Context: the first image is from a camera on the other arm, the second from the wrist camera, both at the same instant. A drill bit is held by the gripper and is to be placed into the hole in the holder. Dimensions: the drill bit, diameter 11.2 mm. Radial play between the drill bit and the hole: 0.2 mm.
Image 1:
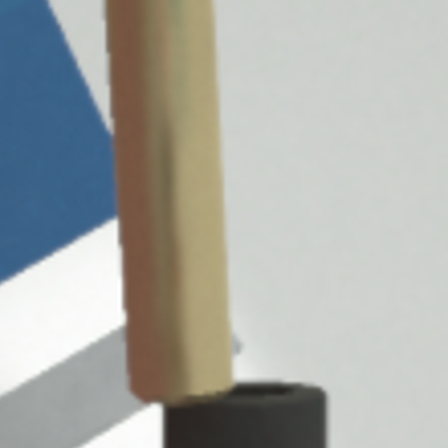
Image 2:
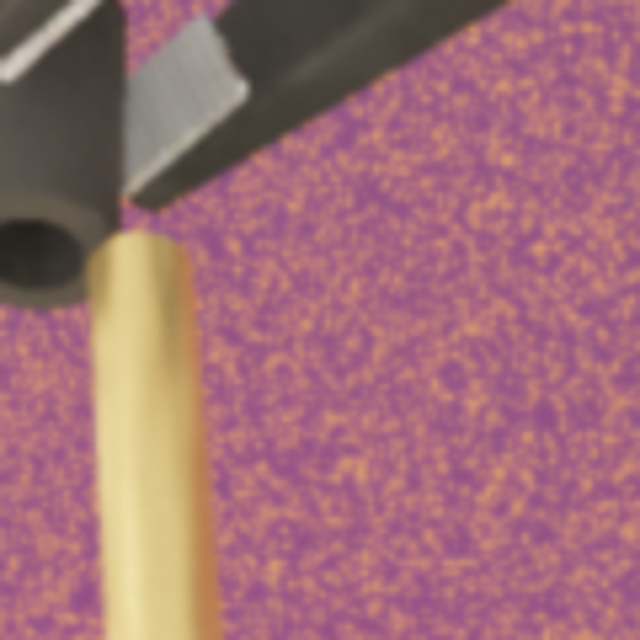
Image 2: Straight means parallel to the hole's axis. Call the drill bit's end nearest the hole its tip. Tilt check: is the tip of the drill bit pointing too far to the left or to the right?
left

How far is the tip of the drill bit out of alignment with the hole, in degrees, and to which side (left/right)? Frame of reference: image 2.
4.2 degrees, left

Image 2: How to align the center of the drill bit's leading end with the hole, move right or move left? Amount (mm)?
Left, 12 mm
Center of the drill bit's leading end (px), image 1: [181, 397]
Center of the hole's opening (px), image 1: [243, 390]
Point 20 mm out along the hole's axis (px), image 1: [243, 213]
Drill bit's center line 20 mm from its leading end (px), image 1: [171, 206]
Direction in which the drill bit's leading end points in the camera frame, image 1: [0.05, 0.99, 0.13]
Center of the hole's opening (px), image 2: [31, 255]
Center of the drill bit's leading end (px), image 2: [140, 260]
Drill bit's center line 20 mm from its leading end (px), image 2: [151, 420]
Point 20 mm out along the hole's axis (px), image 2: [22, 414]
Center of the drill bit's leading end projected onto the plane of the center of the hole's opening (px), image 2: [140, 257]
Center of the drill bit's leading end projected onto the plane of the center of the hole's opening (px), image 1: [182, 401]

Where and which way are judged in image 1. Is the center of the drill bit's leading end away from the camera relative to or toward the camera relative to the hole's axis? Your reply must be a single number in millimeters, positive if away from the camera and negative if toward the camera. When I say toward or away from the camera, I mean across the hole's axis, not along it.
-9

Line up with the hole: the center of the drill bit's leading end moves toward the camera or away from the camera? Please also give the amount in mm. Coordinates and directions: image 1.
Away, 9 mm

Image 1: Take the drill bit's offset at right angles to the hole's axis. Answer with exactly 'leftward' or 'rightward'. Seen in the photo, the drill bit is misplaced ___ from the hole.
leftward
